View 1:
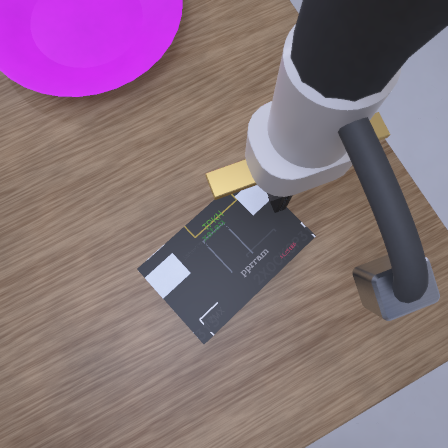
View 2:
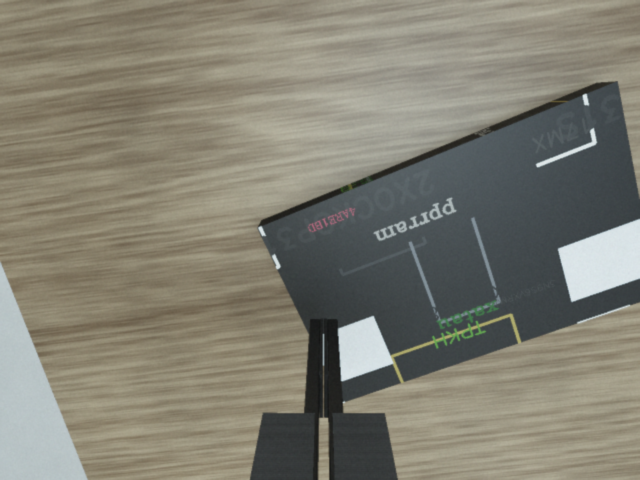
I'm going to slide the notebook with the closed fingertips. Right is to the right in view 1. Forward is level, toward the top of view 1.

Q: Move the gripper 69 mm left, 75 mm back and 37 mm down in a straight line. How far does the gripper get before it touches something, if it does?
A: About 55 mm
